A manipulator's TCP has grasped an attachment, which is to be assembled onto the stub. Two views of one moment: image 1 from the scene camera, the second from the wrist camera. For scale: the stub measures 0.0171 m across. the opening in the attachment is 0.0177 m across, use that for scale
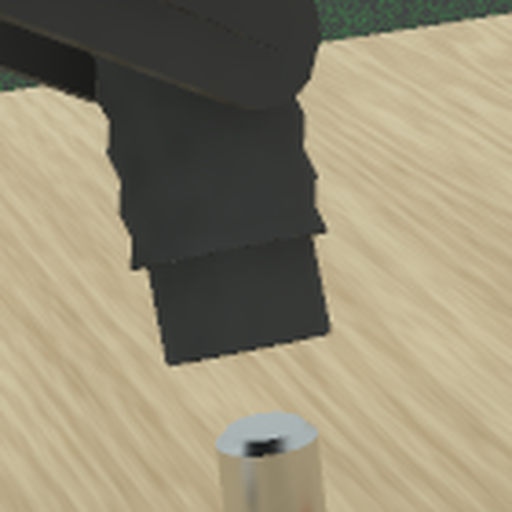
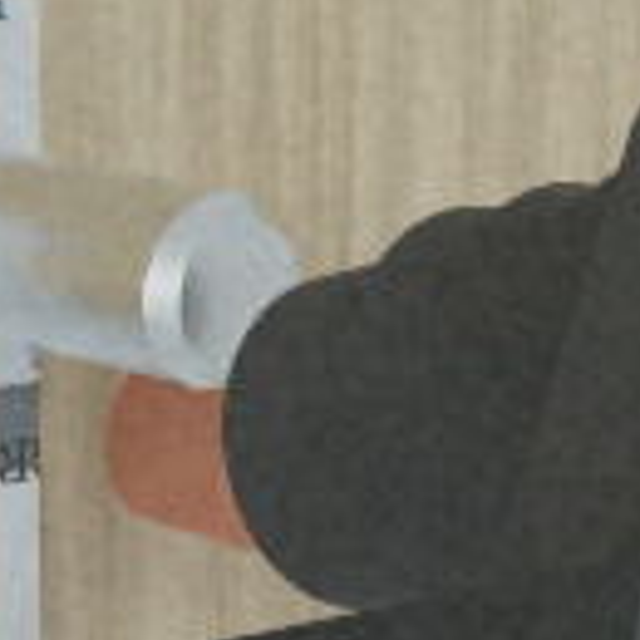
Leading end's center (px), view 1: (249, 350)
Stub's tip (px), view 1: (265, 426)
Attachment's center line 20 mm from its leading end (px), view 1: (225, 228)
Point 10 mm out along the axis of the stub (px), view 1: (259, 369)
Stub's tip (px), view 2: (240, 294)
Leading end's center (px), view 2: (354, 441)
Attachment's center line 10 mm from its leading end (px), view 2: (444, 425)
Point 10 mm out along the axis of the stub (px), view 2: (325, 313)
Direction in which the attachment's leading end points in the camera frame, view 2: [-0.82, 0.16, 0.55]
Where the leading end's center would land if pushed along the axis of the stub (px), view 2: (209, 403)
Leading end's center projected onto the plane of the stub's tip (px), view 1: (261, 446)

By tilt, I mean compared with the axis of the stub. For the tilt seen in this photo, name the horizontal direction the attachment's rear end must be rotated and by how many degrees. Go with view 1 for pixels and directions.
Right, 5°

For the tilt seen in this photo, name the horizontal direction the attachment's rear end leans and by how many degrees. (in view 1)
Left, 5°

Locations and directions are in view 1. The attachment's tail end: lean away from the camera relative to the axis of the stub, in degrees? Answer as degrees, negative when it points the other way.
18

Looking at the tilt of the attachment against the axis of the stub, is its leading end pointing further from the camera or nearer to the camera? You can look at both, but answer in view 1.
Nearer

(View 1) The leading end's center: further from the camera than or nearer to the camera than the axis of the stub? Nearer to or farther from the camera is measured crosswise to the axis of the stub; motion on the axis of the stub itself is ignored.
Nearer

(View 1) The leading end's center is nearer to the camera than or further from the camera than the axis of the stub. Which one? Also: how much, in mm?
9.4 mm nearer

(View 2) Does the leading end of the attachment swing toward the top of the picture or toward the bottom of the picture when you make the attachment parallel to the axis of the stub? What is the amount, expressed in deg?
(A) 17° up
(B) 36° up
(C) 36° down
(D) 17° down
A
